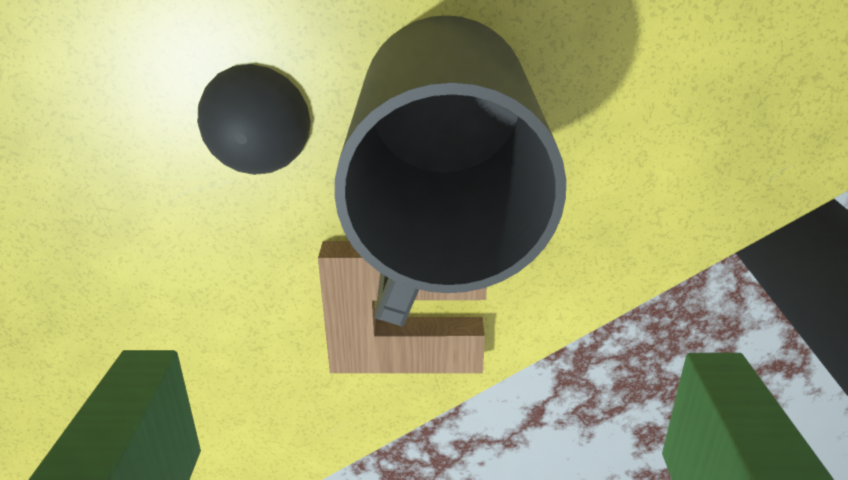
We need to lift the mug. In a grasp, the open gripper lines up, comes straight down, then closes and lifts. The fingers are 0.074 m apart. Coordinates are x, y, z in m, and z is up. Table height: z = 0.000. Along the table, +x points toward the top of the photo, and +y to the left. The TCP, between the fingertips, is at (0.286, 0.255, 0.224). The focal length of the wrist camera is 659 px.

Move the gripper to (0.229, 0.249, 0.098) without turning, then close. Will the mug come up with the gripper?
No

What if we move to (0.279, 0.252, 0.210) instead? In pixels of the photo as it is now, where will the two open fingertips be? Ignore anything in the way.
(241, 378) and (659, 380)

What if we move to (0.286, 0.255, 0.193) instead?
(240, 291) and (622, 292)

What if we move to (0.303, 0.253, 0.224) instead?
(185, 315) and (712, 317)
